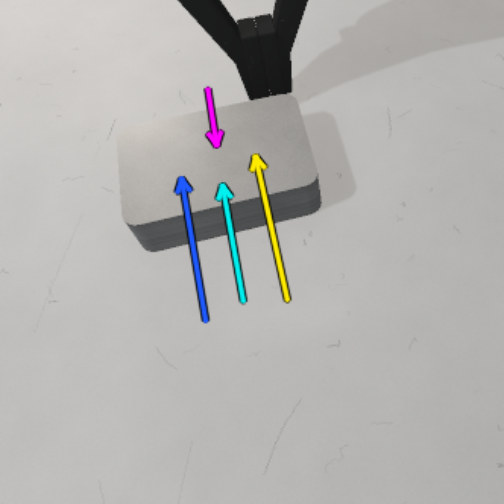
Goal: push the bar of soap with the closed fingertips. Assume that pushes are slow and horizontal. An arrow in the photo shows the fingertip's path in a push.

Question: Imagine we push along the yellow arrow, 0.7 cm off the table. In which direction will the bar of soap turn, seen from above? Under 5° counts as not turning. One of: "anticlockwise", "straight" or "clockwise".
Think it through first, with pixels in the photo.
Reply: The push goes from (287, 299) to (255, 156).
In the photo, it goes mostly up.
The center of mass is at (221, 170). Projected to the push's height, it's at (223, 176).
The push's line passes right of the center of mass.
Pushing up, right of the center of mass, turns it counterclockwise.
Answer: anticlockwise
